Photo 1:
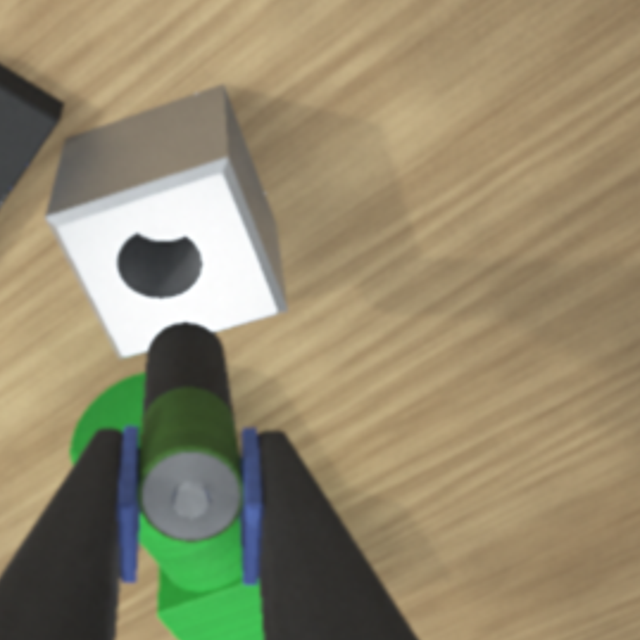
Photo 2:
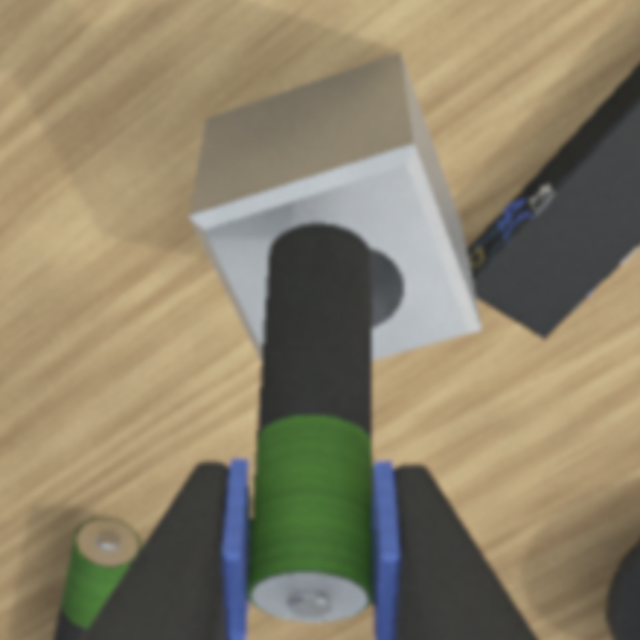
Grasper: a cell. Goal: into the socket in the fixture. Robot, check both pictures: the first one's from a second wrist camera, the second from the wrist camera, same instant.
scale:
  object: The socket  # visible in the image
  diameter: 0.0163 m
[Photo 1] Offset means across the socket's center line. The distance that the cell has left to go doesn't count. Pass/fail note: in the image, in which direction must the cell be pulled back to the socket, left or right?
Left

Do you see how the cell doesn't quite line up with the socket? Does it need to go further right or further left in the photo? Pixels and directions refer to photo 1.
It needs to go further left.

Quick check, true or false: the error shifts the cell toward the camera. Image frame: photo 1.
False

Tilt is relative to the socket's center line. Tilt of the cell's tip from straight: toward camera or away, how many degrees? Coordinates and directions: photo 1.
Away, 17.1°

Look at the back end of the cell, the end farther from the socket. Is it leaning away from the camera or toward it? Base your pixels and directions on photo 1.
Toward it

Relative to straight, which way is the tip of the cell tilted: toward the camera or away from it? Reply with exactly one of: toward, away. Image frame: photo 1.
away
